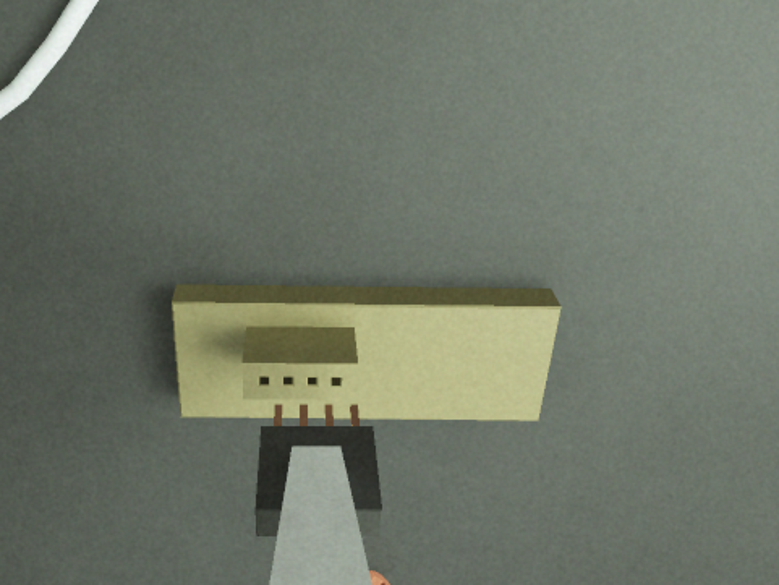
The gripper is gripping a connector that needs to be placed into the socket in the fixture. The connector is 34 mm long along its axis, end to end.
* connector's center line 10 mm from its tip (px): [316, 437]
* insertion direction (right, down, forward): [0.00, -0.55, 0.83]
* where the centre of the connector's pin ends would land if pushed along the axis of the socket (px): [315, 382]
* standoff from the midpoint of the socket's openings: 10 mm
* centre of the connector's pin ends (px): [316, 407]
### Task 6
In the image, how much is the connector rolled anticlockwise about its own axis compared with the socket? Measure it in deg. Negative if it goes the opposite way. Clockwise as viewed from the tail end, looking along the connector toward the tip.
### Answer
0.7
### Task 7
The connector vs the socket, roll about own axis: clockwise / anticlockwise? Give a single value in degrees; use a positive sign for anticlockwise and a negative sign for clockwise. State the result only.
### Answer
0.7
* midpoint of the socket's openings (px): [299, 381]
